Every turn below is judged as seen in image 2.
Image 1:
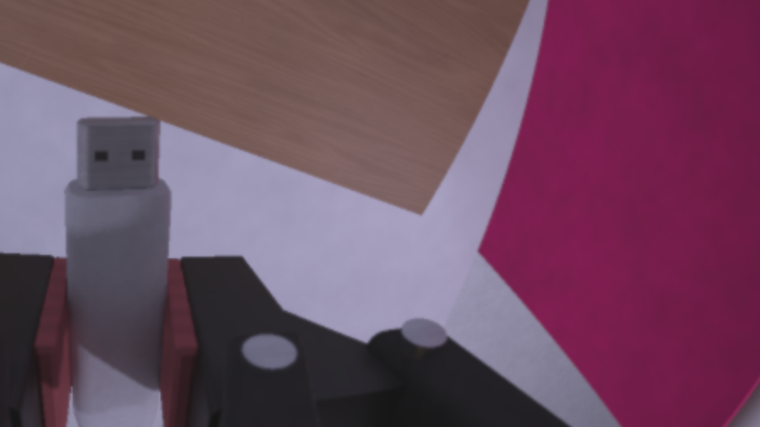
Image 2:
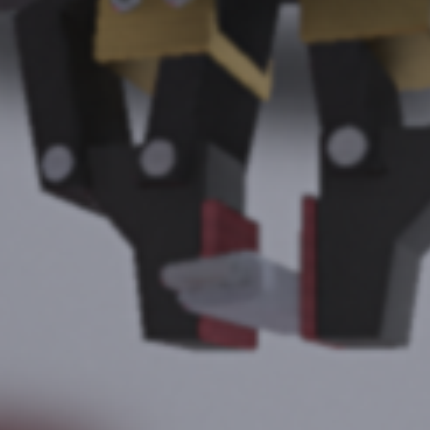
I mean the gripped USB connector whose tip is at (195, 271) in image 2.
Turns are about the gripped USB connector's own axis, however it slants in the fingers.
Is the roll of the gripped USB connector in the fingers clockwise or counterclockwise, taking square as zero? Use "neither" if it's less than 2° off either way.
counterclockwise
